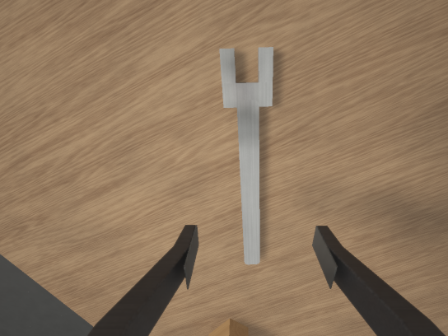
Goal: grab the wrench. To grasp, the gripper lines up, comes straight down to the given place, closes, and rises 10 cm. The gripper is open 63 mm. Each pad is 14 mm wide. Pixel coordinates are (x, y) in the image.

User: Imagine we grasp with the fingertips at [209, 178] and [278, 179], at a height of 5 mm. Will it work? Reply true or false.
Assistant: true
